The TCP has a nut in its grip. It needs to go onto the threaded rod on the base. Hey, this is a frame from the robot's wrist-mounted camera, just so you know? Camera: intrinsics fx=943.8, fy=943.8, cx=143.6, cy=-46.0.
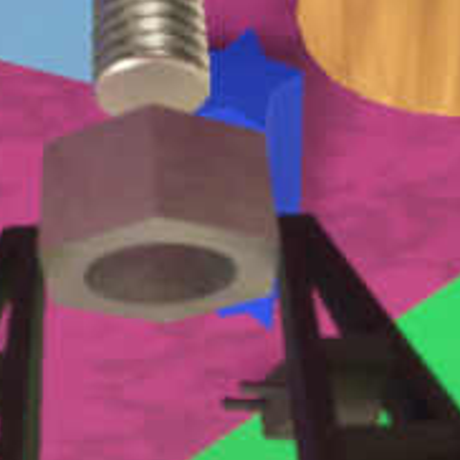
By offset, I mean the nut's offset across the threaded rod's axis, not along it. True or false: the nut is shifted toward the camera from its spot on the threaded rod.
True
